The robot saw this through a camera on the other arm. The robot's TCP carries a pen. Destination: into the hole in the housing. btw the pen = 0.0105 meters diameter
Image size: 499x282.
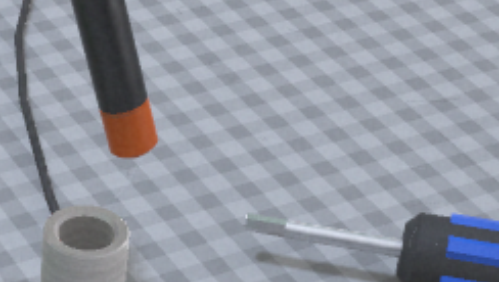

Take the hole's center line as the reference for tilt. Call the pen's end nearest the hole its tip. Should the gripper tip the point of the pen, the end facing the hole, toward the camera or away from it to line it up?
Away from it
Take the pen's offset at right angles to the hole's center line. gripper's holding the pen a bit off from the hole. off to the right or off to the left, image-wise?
to the right
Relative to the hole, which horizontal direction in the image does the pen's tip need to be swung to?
Left
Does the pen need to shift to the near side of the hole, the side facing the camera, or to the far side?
near
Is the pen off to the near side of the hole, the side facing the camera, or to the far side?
far
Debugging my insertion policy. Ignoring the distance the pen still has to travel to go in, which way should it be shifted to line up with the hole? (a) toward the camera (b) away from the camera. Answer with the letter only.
a
